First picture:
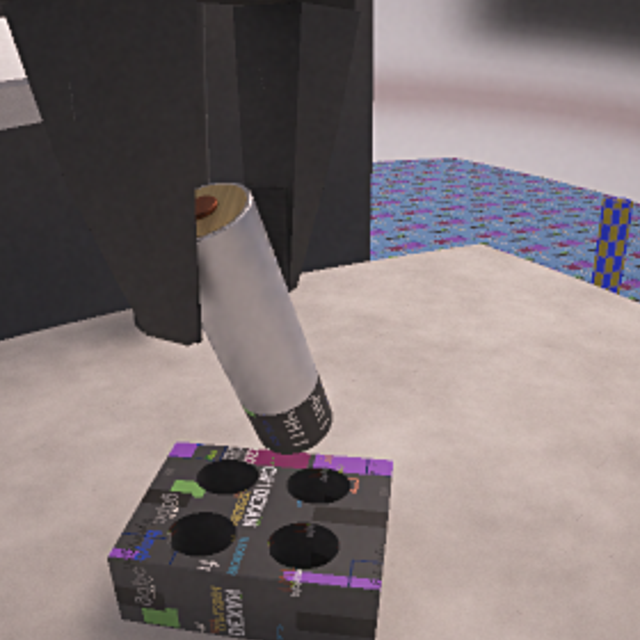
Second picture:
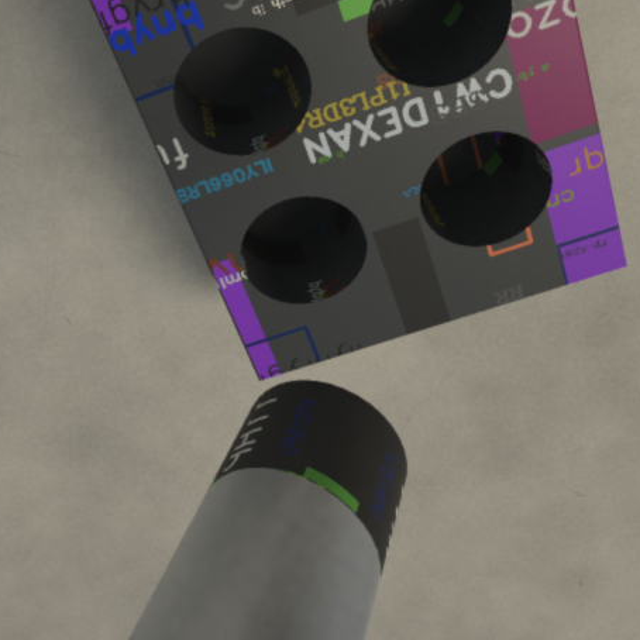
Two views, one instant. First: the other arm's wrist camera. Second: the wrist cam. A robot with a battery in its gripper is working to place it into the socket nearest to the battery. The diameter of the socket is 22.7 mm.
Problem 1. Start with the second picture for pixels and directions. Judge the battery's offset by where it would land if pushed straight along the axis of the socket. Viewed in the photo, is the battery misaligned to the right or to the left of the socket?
Left
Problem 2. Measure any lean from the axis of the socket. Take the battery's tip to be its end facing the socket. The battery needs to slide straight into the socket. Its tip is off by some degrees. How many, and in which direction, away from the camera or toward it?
10 degrees, away from the camera.
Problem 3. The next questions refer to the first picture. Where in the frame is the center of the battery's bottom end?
[295, 423]
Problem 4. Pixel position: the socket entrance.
[303, 544]
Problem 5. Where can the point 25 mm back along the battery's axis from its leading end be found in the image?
[267, 360]
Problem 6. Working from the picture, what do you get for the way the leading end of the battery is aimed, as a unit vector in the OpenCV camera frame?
[0.28, 0.60, 0.75]
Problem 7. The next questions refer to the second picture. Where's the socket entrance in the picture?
[303, 251]
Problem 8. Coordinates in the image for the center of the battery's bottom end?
[324, 447]
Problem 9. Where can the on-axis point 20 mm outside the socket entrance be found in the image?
[324, 320]
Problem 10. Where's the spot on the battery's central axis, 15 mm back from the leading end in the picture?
[291, 532]
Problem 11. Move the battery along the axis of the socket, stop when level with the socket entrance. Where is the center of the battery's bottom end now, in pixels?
[276, 253]
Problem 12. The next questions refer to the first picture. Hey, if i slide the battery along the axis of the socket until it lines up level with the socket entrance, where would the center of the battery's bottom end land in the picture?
[296, 554]
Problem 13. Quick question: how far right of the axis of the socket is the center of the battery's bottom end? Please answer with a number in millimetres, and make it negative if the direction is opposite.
-2
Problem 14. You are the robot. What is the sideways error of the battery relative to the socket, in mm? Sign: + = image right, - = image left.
-2 mm
